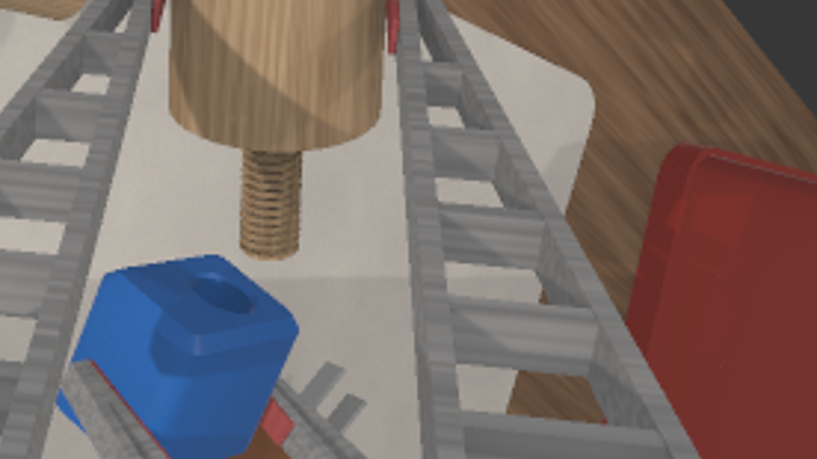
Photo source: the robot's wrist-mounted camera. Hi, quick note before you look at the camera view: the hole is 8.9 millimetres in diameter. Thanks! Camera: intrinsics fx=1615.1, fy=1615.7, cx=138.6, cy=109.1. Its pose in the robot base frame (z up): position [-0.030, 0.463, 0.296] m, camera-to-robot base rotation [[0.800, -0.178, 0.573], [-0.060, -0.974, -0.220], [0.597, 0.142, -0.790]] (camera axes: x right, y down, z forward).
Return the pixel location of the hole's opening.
[224, 292]
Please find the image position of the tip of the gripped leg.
[268, 247]
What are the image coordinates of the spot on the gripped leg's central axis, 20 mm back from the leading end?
[273, 108]
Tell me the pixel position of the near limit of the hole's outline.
[218, 305]
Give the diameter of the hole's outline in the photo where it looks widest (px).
65
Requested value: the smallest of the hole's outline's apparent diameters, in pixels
28
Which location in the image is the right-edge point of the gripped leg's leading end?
[297, 251]
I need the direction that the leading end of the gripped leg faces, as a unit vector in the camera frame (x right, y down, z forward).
[0.00, 0.91, 0.42]
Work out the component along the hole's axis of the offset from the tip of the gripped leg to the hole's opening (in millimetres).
11
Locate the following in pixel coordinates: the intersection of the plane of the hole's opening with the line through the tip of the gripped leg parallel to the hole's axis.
[239, 317]
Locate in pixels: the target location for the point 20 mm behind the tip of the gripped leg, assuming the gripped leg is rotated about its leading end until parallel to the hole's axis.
[325, 114]
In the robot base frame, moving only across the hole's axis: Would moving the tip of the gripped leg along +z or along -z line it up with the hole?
-z
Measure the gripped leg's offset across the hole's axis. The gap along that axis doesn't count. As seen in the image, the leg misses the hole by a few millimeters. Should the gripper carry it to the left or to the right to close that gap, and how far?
To the left, 3 mm
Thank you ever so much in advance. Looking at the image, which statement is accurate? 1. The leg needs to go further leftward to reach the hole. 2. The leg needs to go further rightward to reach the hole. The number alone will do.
1
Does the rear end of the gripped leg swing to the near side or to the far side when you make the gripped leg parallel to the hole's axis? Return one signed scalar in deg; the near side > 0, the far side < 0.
-7
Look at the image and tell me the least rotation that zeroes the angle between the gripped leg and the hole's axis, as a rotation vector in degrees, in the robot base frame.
[10, 4, -16]
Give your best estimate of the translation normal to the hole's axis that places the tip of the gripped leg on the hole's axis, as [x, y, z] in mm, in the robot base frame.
[1.9, 1.7, -5.4]
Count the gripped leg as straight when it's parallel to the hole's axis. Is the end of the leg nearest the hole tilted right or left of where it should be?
right
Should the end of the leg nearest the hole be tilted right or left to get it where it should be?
left
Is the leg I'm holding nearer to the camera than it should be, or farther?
It's nearer than it should be.
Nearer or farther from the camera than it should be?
nearer
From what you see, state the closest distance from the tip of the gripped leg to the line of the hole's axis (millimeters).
6
